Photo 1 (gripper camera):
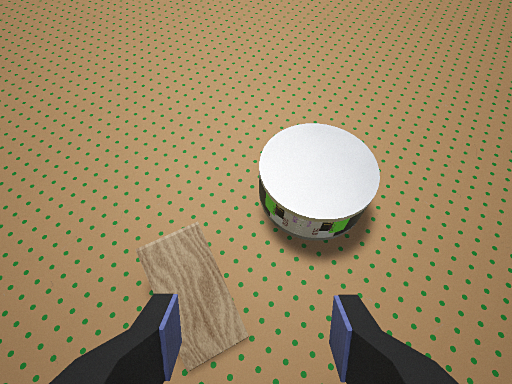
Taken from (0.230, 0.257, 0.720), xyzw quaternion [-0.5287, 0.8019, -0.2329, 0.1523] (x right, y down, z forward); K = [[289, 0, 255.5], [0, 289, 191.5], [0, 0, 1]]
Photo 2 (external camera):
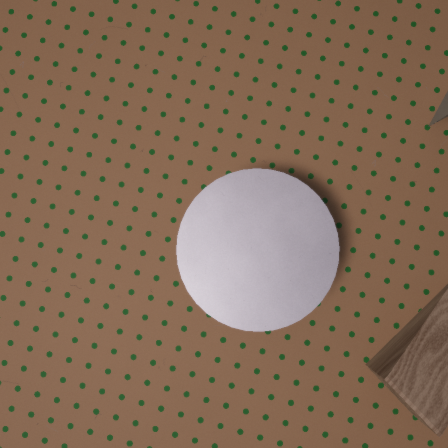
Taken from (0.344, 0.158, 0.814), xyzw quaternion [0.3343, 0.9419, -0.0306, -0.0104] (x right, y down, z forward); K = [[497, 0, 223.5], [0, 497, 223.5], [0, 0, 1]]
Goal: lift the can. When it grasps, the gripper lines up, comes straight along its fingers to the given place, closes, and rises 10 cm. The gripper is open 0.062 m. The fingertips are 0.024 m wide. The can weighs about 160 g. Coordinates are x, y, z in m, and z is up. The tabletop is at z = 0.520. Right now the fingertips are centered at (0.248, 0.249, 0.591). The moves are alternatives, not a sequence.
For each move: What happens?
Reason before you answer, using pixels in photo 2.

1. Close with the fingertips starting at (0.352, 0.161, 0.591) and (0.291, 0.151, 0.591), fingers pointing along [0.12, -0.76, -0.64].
Open fingertips: (214, 273) and (305, 170)
Their height above the table: 0.071 m
Way in: clear.
Between the pads: nothing. They close 0.035 m to the side of it.
Answer: The fingers miss it, and close on air.

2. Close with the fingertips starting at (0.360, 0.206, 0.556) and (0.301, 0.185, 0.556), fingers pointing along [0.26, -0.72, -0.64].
Open fingertips: (259, 349) and (320, 245)
Their height above the table: 0.036 m
Way in: a finger hits the can at (338, 255).
Answer: A finger hits the can on the way in.
